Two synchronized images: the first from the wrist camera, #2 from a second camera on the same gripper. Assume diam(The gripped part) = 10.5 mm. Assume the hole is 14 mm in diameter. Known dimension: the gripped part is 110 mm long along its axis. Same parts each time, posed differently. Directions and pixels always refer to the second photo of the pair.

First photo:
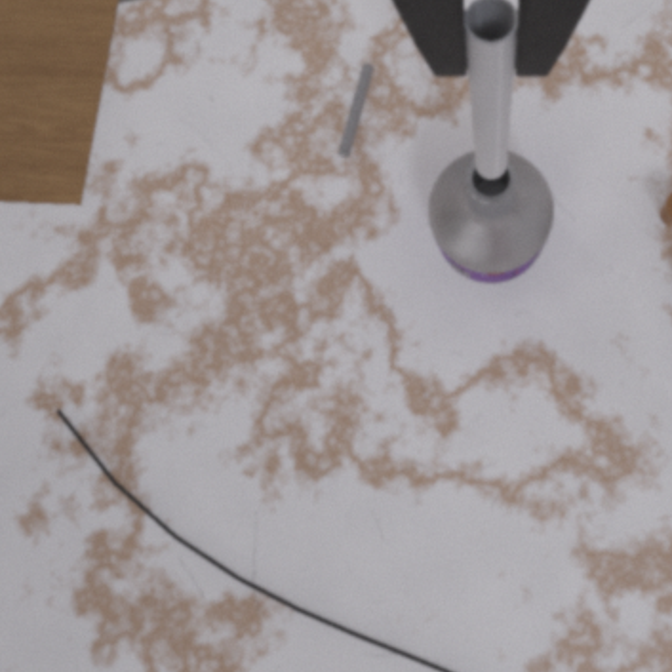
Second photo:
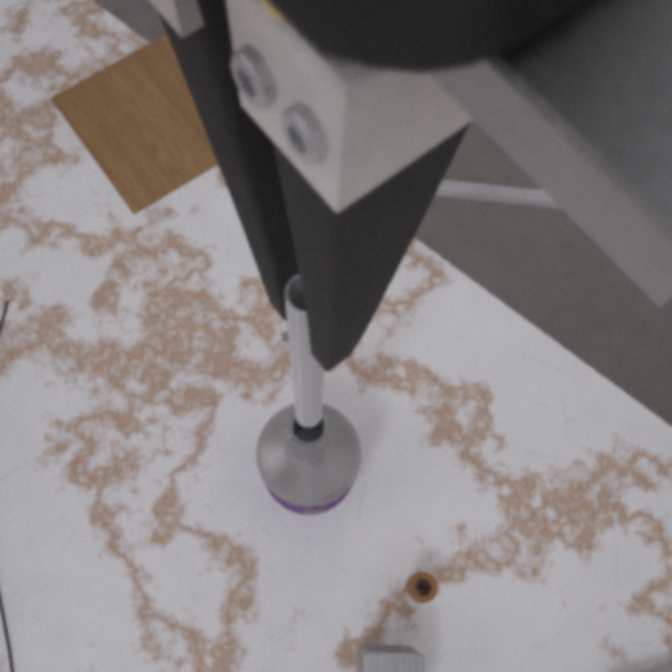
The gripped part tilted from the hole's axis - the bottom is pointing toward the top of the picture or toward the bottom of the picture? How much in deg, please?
0.0°

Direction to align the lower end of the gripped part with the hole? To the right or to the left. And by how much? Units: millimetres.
0.0 mm

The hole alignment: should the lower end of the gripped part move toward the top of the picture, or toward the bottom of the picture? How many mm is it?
0.0 mm

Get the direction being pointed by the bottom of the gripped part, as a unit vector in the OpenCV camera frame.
[0.00, 0.25, 0.97]

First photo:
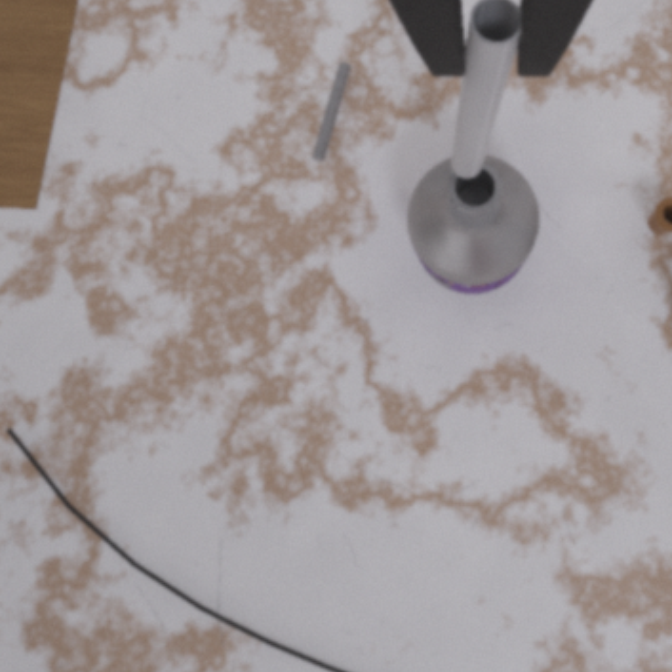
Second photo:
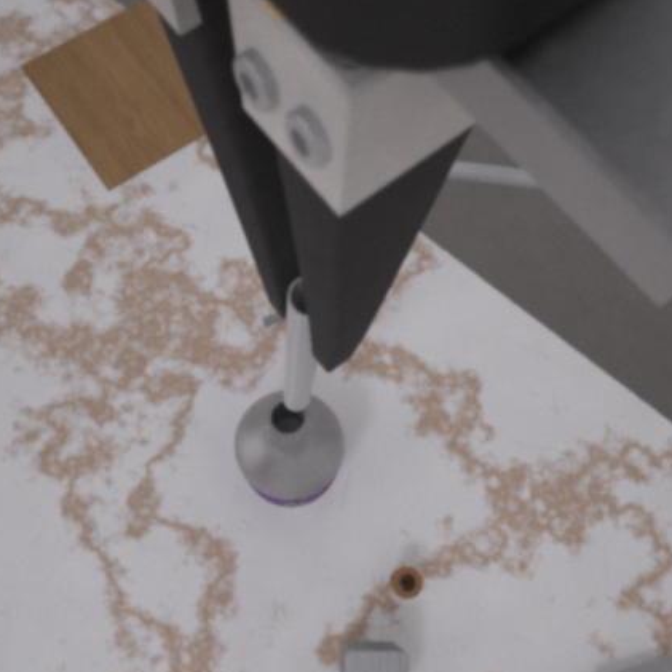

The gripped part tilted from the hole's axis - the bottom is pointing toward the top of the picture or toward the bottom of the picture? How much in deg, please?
2.5° up

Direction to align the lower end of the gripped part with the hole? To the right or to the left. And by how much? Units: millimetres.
3.6 mm left

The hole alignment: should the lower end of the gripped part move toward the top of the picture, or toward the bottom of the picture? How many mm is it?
6.5 mm down

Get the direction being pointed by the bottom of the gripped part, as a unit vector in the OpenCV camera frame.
[-0.05, 0.19, 0.98]

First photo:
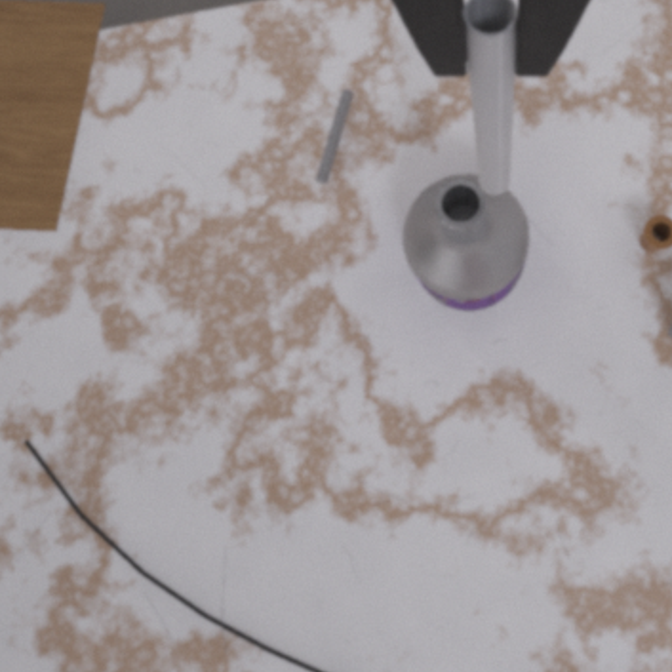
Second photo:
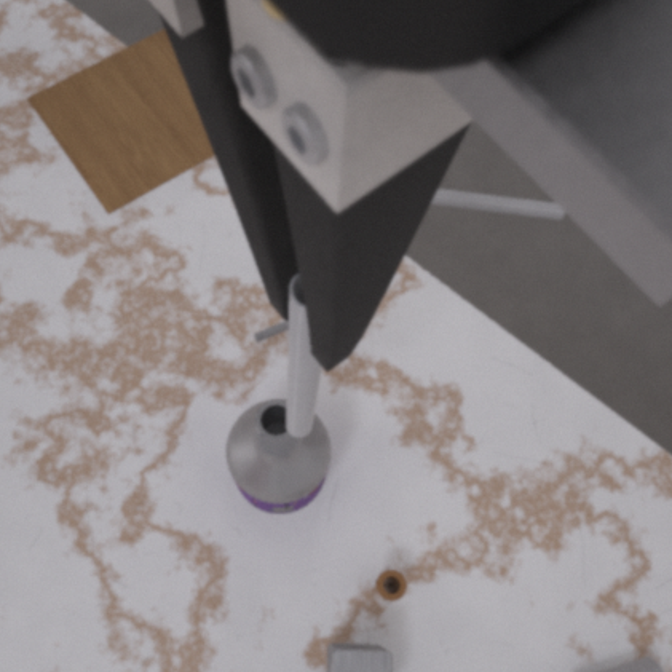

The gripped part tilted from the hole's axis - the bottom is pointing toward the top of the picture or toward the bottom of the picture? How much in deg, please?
1.4° down

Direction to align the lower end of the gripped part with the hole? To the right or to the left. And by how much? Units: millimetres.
9.7 mm left

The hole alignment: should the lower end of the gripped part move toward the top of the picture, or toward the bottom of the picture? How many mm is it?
7.9 mm up

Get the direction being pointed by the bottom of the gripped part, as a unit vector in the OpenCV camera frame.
[-0.04, 0.30, 0.95]
